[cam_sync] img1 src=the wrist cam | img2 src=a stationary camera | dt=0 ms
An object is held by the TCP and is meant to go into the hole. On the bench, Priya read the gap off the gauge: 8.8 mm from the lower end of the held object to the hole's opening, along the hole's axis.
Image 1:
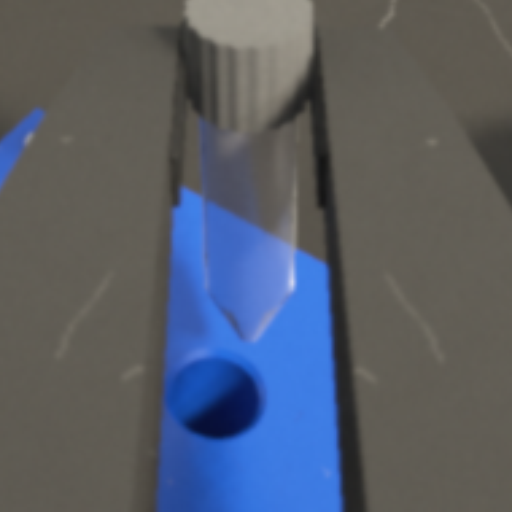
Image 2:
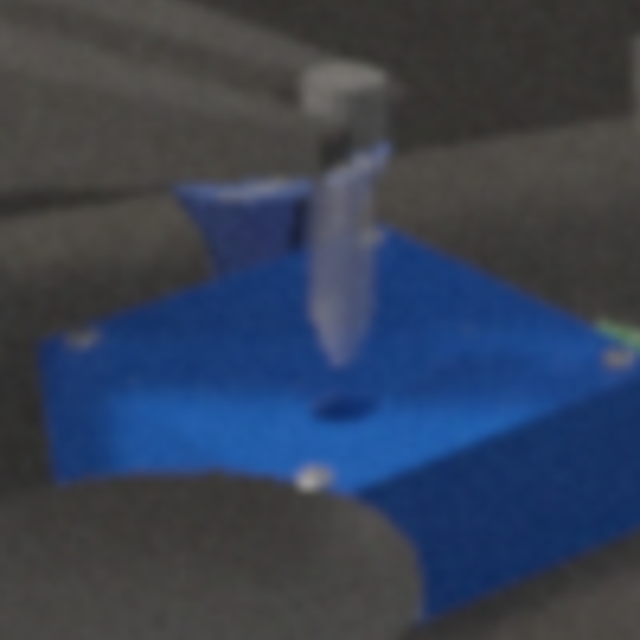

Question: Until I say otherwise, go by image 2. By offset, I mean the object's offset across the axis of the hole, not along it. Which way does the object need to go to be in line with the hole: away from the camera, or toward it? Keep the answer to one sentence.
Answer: It needs to go away from the camera.
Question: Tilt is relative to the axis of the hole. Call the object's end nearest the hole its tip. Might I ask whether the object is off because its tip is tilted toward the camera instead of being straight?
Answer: Yes
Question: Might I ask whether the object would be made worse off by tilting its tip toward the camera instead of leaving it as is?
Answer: Yes
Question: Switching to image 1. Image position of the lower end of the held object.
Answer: [248, 333]
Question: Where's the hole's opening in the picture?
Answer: [215, 392]
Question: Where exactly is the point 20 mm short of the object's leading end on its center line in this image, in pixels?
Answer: [248, 200]
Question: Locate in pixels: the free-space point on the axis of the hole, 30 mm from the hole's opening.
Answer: [243, 212]
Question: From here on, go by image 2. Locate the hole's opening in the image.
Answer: [346, 406]
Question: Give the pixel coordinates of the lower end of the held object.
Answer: [342, 362]
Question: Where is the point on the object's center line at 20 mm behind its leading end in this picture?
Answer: [343, 235]
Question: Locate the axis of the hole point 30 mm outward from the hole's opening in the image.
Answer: [327, 223]
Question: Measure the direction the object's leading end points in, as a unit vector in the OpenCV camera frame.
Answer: [-0.02, 0.93, 0.37]
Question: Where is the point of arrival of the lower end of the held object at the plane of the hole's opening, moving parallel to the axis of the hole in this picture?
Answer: [347, 415]
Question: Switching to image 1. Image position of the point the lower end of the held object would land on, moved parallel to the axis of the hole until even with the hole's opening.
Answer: [240, 381]
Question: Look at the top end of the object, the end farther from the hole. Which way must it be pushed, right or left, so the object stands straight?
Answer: Right
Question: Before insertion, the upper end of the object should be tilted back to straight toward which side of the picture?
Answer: Right
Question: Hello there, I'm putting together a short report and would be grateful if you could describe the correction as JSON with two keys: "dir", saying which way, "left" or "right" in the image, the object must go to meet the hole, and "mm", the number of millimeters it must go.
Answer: {"dir": "left", "mm": 3}
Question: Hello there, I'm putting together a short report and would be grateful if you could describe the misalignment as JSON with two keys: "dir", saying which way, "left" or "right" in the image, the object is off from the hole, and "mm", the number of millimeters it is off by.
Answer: {"dir": "right", "mm": 3}
